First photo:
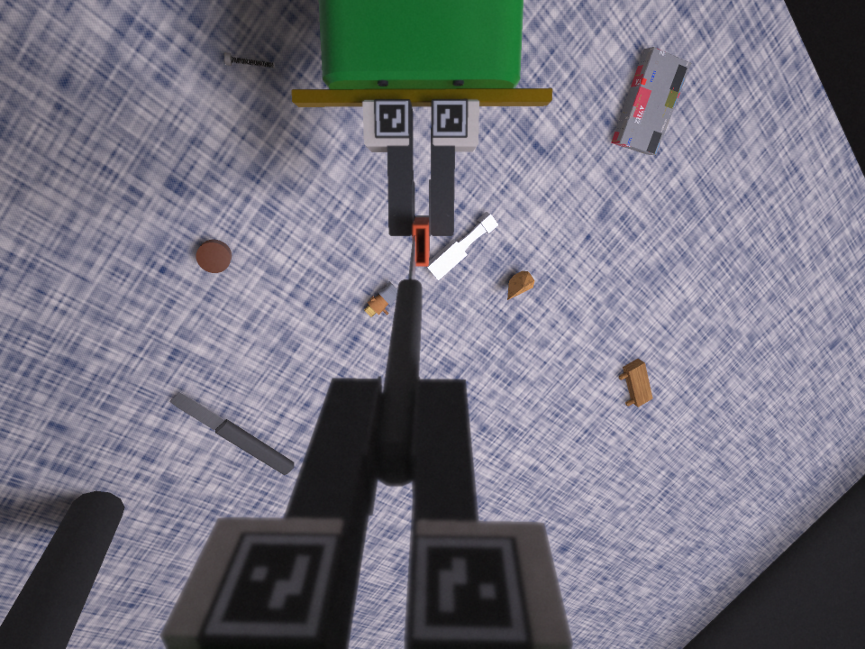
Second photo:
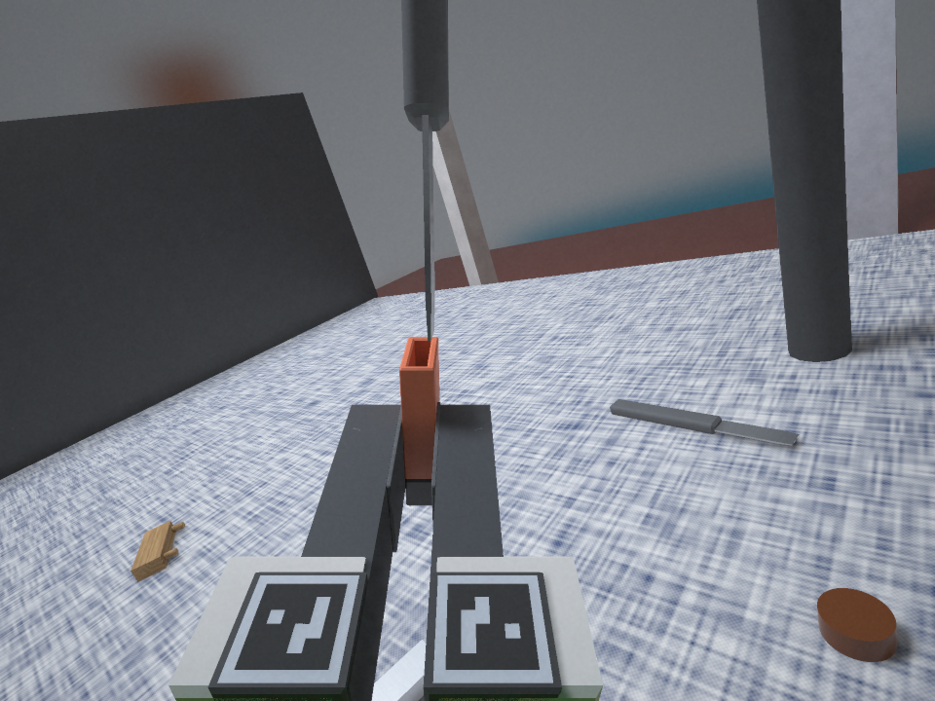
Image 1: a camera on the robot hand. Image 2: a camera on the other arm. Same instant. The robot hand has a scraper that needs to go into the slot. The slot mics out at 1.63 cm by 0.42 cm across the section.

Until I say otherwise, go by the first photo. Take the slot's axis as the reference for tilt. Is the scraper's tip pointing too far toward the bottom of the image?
No

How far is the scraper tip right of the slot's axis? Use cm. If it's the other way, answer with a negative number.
-0.3

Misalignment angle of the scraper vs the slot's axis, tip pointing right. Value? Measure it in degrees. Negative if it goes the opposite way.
-0.4

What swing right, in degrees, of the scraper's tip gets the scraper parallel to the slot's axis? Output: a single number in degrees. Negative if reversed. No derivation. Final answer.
0.4

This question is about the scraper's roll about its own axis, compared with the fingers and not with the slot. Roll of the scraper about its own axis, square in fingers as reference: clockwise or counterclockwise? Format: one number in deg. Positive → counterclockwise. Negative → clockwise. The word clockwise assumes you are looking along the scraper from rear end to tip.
-0.3
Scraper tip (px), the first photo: (414, 247)
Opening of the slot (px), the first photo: (420, 245)
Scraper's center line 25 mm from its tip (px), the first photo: (412, 270)
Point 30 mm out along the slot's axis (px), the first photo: (418, 259)
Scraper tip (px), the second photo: (431, 336)
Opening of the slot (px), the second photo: (420, 351)
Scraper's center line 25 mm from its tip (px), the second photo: (429, 224)
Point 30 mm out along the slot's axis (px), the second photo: (415, 218)
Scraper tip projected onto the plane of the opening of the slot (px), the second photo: (431, 351)
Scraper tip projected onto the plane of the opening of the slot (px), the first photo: (415, 246)
